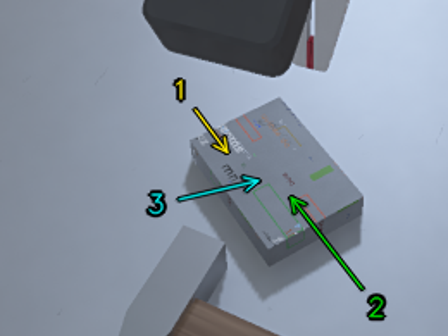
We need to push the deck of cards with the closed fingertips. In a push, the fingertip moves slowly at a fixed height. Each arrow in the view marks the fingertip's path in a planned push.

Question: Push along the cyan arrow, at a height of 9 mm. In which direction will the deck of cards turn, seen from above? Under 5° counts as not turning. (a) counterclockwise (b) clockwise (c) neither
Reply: c
